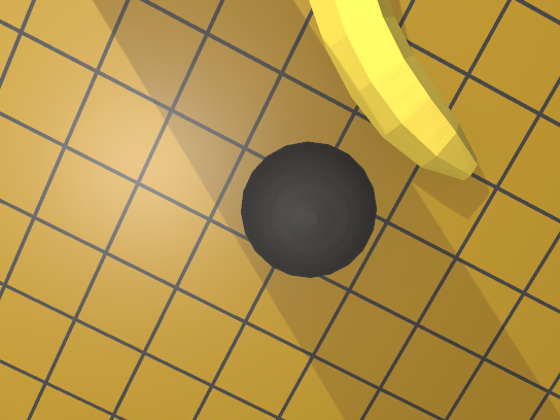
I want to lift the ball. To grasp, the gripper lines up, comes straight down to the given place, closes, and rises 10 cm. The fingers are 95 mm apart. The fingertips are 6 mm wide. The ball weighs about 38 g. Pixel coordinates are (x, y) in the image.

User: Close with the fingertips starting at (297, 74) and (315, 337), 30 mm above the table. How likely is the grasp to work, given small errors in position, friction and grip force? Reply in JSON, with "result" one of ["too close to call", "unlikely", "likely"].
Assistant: {"result": "likely"}
